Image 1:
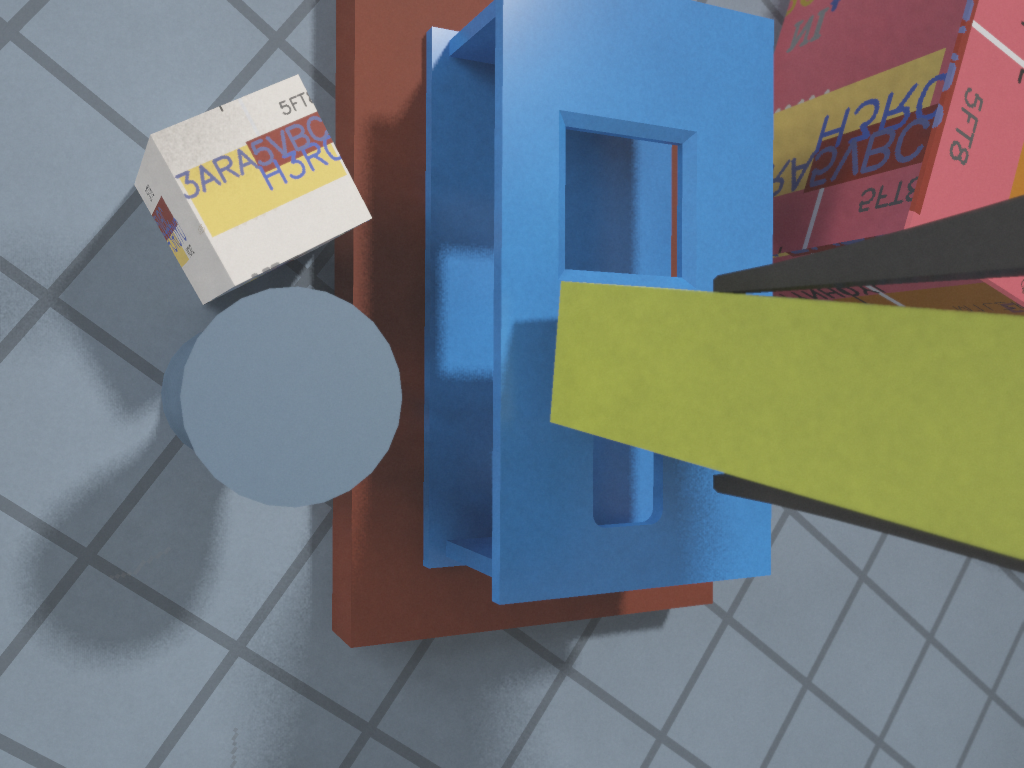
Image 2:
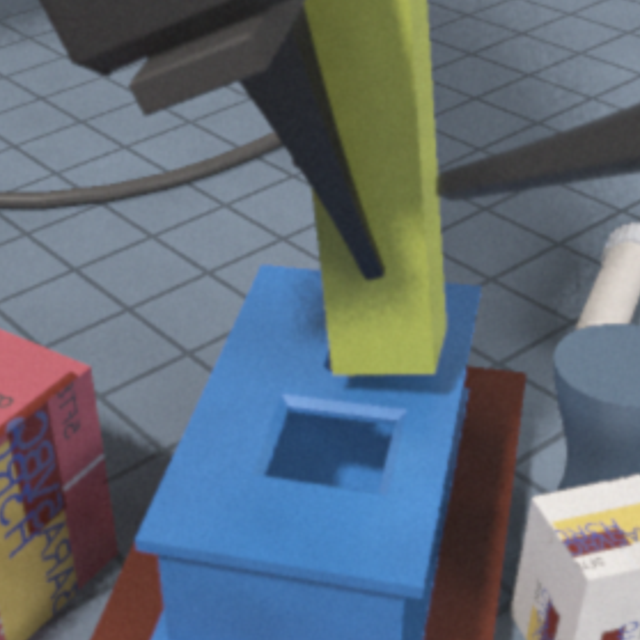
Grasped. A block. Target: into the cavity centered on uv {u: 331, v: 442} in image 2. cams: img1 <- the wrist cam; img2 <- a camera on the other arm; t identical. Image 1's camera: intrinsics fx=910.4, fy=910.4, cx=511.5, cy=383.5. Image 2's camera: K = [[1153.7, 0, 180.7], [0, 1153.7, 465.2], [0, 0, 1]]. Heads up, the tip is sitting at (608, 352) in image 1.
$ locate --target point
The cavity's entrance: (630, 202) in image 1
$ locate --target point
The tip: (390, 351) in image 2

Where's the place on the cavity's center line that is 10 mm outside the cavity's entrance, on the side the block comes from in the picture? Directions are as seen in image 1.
(665, 191)
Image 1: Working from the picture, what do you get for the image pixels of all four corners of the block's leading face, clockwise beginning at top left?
(560, 280), (664, 287), (652, 417), (549, 421)
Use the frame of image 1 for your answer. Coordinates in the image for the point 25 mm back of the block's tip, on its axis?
(729, 373)
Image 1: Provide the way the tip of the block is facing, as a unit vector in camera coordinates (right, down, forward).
[-0.56, -0.14, 0.81]
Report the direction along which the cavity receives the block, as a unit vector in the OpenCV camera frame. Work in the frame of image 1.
[-0.44, 0.00, 0.90]
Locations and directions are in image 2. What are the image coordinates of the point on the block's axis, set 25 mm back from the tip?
(381, 242)
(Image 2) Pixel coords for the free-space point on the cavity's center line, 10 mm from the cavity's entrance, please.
(332, 404)
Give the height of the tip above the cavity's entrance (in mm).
6.1 mm
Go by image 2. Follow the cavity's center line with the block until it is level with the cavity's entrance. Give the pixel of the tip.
(389, 374)
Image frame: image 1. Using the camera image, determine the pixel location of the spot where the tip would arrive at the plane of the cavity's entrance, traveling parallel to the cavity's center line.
(588, 353)
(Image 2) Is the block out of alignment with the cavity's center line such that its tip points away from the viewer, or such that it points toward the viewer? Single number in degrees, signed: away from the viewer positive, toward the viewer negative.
-9
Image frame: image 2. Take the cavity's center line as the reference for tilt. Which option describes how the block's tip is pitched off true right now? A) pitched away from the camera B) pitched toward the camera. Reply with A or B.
B
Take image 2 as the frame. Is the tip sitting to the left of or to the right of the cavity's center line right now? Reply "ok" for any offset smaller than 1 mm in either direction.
Right
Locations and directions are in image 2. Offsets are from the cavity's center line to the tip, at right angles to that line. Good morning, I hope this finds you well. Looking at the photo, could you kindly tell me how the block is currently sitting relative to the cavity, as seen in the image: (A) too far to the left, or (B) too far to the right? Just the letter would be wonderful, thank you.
B
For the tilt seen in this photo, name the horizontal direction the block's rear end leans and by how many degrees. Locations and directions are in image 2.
Left, 7°
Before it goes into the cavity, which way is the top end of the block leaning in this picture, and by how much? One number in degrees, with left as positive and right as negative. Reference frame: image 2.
7°
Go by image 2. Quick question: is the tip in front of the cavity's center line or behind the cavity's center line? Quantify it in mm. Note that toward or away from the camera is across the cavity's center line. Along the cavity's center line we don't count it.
Behind, 24.0 mm
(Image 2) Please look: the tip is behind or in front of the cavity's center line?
Behind
